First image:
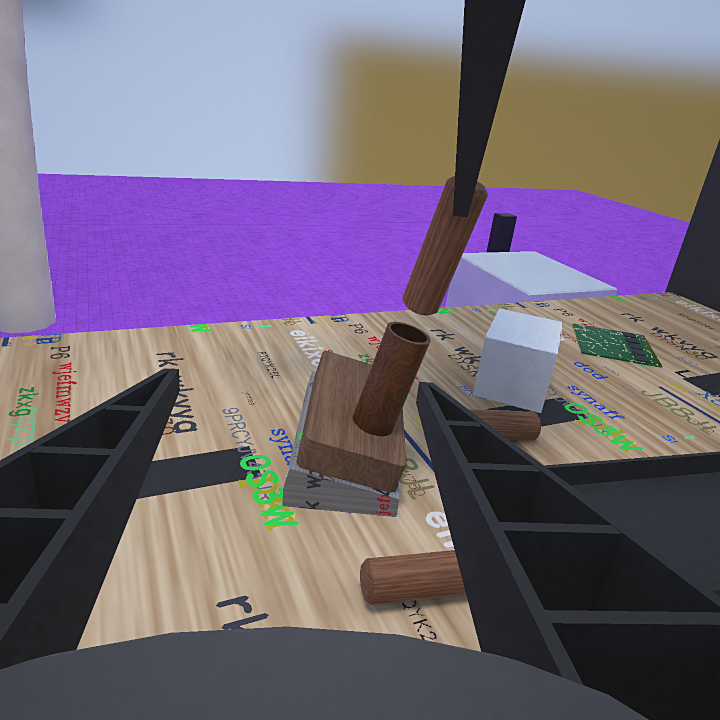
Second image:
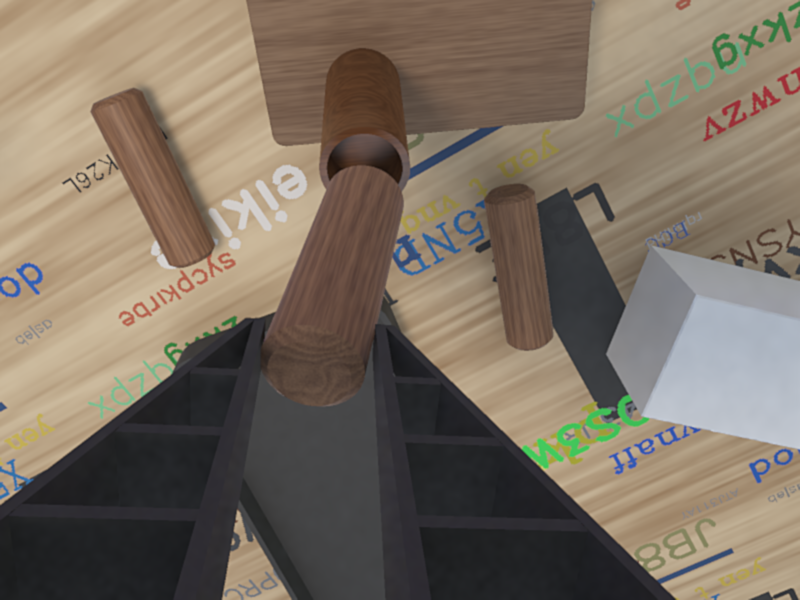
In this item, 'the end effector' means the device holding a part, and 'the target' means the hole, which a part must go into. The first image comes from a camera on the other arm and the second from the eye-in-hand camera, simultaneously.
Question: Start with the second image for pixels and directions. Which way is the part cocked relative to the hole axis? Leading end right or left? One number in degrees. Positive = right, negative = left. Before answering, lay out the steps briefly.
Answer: Leading end at (365, 197)
50 mm back along its center line: (324, 328)
If it were straight, that would be at (368, 332)
The difference has a component of 44.5 px left
At about 5.44 px/mm, that's 44.5 / 5.44 = 8.2 mm
Its back end leans asin(8.2 / 50) = 9° that way, so its leading end points right
Answer: 9
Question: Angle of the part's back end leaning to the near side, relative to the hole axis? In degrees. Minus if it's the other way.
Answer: 1
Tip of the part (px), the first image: (419, 306)
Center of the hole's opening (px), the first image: (409, 332)
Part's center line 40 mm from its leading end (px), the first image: (449, 232)
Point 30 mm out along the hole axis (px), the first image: (431, 277)
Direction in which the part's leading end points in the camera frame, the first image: [-0.28, 0.77, 0.57]
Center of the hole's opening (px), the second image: (364, 169)
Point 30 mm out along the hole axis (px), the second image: (366, 233)
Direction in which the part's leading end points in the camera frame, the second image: [0.12, -0.59, 0.80]
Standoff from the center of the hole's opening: 14.4 mm
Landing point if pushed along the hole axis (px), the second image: (365, 168)
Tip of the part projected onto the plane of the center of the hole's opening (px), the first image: (408, 332)
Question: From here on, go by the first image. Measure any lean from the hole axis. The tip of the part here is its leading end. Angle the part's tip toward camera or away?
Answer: toward
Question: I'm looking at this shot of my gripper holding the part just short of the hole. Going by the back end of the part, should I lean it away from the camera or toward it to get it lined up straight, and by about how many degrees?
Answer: Away from the camera, 9°
